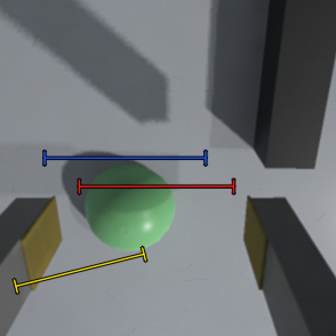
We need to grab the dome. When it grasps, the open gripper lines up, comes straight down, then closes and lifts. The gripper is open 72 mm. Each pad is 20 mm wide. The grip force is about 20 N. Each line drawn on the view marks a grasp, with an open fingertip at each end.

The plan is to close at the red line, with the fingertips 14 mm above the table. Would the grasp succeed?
No.
